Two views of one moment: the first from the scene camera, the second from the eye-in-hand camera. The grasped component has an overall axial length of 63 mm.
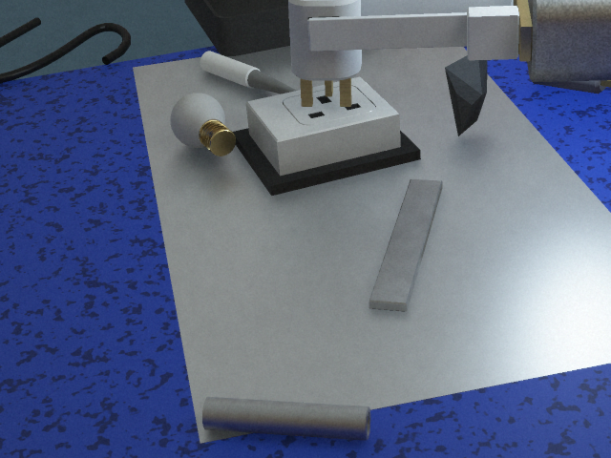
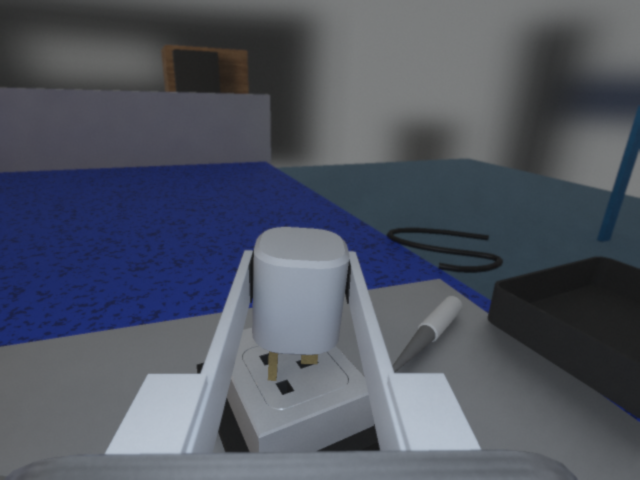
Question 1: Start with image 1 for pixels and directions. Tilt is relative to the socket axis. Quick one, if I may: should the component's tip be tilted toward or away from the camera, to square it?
Away

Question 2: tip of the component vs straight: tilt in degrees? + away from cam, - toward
-3°

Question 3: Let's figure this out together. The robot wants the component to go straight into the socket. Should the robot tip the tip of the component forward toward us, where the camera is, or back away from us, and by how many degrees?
Back away from us, 3 degrees.

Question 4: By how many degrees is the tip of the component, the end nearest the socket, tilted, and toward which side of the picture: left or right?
2° to the left

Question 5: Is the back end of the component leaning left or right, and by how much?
Right, 2°

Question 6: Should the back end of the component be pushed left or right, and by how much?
Left, 2°

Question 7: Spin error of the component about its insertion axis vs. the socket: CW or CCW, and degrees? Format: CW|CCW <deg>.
CW 26

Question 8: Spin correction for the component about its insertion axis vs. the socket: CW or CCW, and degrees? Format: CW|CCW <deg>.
CCW 26
